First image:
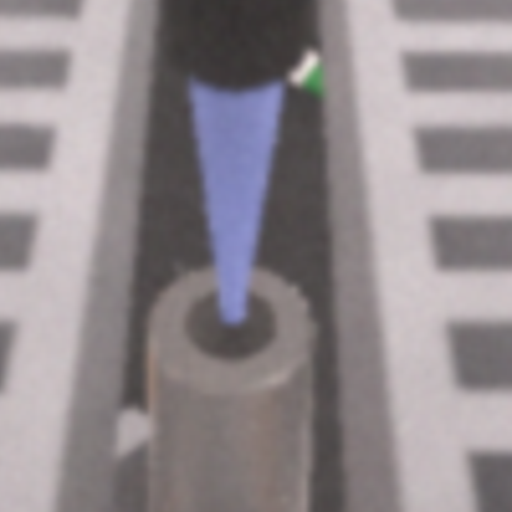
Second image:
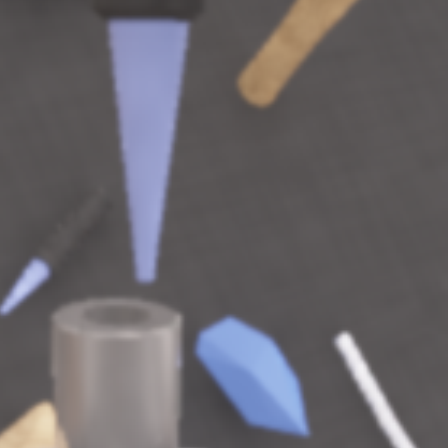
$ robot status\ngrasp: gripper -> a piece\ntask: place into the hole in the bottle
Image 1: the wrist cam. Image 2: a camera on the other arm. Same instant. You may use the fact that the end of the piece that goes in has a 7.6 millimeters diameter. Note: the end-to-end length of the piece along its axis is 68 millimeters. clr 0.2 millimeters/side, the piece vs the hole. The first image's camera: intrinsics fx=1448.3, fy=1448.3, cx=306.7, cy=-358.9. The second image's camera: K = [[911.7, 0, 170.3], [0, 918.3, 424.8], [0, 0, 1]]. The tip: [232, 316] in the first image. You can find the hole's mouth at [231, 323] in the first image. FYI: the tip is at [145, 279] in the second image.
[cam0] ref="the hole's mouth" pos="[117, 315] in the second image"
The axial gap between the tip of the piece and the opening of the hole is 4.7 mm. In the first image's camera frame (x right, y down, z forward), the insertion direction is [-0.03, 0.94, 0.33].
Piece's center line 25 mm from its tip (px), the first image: [237, 58]
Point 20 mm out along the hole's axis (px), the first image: [234, 130]
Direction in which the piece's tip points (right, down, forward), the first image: [-0.03, 0.94, 0.33]
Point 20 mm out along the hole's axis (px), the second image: [117, 126]
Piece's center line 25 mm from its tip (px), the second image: [148, 23]
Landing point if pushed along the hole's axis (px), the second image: [144, 322]
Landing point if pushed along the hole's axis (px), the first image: [231, 361]
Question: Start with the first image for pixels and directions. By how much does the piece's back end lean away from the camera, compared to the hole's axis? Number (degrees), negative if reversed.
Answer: 0
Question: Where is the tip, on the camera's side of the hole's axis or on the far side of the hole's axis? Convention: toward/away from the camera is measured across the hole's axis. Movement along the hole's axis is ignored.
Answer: Camera's side
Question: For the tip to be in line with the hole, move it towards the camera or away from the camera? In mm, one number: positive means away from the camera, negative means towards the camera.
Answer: 4.1
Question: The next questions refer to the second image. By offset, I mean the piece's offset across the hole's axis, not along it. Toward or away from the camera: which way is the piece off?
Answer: Toward the camera
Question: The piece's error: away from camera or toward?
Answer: Toward the camera.
